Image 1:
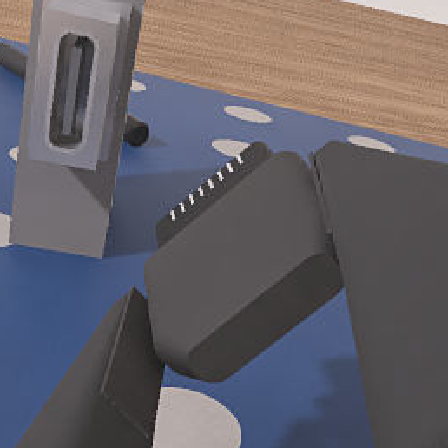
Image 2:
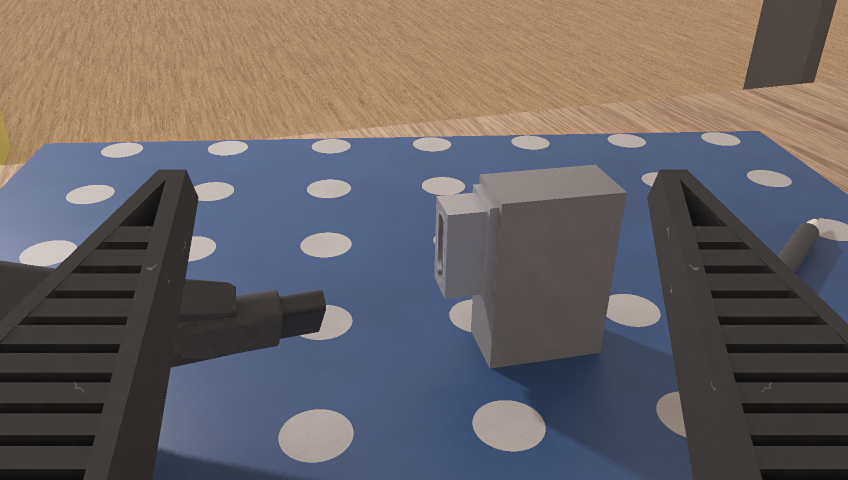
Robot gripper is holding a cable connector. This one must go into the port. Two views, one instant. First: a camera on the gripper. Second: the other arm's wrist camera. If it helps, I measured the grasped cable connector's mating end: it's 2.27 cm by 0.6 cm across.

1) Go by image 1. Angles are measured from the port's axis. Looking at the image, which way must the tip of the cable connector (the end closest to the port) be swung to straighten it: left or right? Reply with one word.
right
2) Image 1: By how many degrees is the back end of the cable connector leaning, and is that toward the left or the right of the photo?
6°, toward the right.
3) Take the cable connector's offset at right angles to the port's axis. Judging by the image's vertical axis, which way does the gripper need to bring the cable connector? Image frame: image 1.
Up
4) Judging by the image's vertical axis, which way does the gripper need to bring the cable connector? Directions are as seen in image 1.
Up
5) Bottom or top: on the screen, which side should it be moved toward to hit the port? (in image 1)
top
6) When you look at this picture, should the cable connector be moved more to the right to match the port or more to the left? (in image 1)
left
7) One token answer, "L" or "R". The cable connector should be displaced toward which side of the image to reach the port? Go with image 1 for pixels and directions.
L
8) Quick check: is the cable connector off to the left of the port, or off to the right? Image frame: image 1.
It's off to the right.
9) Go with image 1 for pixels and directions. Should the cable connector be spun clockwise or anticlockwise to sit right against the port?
anticlockwise
